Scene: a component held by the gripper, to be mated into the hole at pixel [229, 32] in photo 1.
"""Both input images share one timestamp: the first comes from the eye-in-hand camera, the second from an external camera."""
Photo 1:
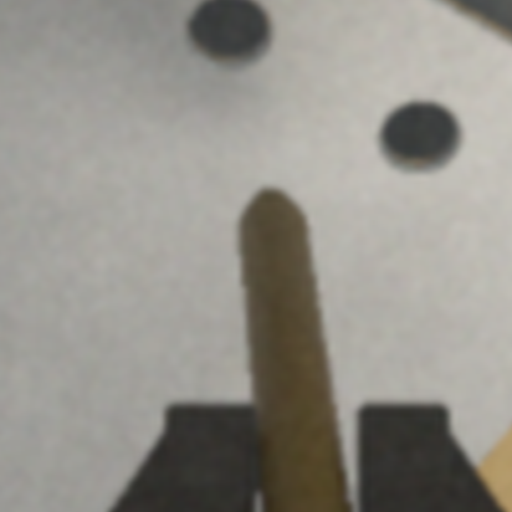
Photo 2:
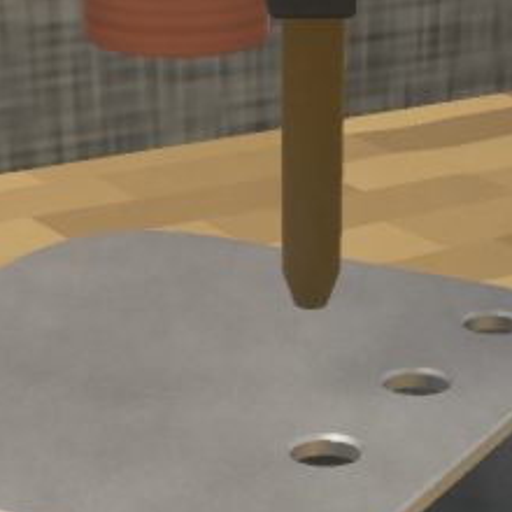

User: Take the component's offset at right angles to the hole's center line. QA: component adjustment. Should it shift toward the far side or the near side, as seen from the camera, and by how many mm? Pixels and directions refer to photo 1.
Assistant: Near side, 13 mm
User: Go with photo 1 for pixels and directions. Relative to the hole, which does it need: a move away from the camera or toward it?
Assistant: toward
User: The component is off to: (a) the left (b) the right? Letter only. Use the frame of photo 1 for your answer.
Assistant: b
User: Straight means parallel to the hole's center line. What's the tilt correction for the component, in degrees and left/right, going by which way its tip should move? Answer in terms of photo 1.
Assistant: 3° right
